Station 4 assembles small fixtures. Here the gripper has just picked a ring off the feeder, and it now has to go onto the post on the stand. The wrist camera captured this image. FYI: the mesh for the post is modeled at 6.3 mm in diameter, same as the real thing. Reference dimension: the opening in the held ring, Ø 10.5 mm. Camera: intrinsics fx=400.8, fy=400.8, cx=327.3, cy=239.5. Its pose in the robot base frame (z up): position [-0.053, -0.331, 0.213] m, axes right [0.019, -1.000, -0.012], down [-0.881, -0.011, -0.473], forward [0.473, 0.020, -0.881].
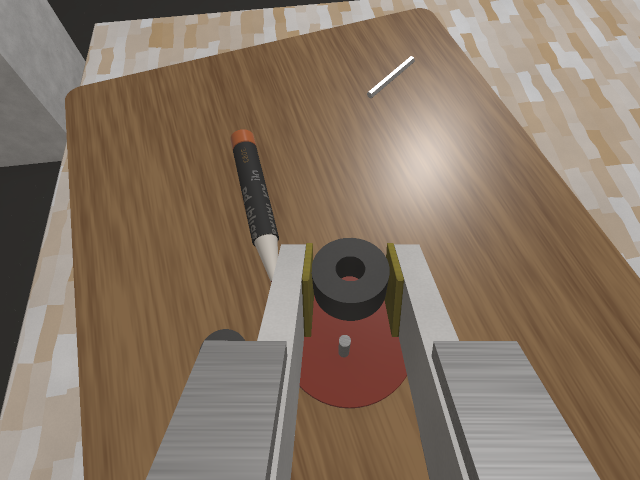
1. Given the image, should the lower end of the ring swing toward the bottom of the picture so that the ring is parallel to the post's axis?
no

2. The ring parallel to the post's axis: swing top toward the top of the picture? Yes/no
no
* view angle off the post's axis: 14°

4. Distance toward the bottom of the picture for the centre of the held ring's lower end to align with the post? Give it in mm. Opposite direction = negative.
+2.0

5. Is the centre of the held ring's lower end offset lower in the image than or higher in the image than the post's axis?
higher

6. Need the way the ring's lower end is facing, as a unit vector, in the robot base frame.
[-0.16, -0.02, -0.99]

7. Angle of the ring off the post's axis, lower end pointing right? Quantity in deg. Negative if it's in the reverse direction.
+1
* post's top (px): (344, 340)
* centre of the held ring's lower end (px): (349, 288)

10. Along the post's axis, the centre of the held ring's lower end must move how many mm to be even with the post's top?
Hard to tell when looking along the axis: roughly 63 to 86 mm. A look from the side would settle it.
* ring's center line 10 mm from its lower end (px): (350, 273)
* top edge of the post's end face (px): (344, 334)
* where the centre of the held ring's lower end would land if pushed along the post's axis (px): (344, 336)
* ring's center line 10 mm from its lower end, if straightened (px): (350, 277)

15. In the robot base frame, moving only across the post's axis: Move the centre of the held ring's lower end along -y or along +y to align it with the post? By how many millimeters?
0.0 mm

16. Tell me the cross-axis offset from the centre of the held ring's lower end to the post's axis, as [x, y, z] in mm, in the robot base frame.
[-2.0, 0.0, 0.0]
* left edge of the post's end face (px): (338, 340)
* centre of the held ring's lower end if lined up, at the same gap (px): (349, 293)
